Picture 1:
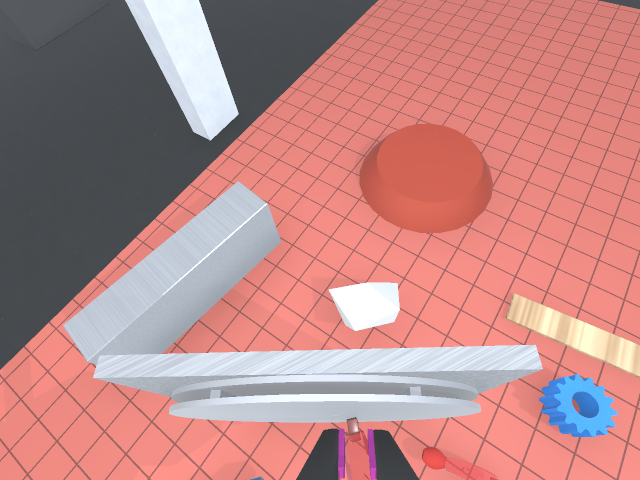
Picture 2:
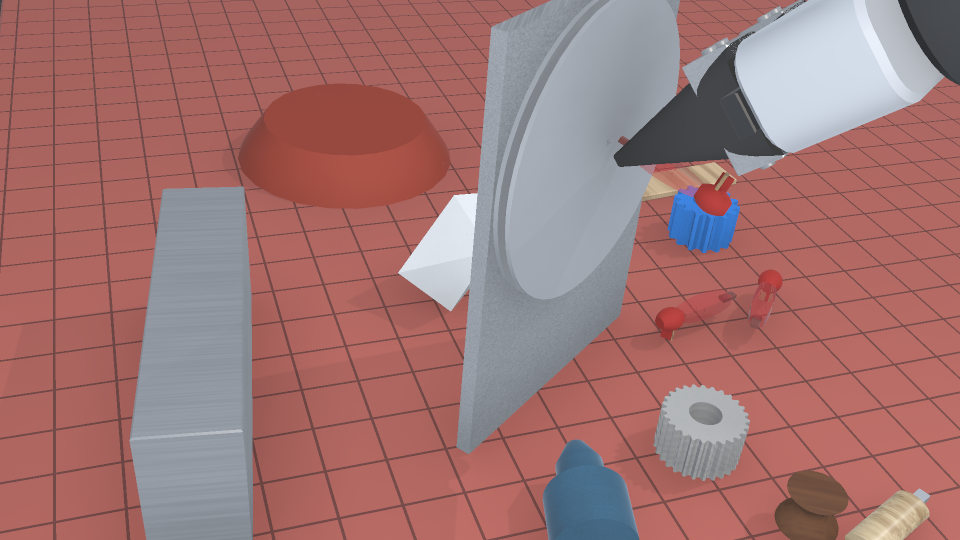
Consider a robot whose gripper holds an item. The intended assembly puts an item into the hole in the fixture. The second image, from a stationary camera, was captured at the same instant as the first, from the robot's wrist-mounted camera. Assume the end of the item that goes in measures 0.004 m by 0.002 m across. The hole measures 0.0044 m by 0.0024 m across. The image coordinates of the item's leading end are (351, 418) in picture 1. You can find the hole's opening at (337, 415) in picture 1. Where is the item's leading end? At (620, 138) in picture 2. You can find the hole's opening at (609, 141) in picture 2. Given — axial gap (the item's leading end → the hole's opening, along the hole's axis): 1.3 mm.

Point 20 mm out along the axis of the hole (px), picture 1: (339, 478)
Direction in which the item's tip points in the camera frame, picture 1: [-0.16, -0.97, 0.19]
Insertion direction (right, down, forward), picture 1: [-0.01, -0.87, 0.50]
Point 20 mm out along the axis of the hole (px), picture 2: (659, 160)
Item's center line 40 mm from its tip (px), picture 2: (714, 200)
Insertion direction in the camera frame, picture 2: [-0.81, -0.38, 0.45]
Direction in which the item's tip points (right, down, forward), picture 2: [-0.81, -0.57, 0.15]
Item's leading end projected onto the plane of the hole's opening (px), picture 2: (617, 137)
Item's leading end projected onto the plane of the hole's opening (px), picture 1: (351, 414)
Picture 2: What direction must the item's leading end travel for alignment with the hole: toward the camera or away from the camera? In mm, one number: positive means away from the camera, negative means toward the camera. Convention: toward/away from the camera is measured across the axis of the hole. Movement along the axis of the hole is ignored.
-5
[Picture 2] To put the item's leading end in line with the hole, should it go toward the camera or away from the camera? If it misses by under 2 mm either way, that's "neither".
Toward
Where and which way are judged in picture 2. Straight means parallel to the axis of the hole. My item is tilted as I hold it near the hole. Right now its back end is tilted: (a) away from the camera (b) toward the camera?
a
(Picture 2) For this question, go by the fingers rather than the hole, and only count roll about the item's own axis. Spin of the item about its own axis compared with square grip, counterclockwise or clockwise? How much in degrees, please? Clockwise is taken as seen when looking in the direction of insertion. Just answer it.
Clockwise, 18°
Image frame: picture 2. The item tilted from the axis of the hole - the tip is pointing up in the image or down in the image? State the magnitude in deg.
Up, 13°
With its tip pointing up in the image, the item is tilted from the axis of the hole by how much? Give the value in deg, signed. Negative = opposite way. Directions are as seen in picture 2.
13
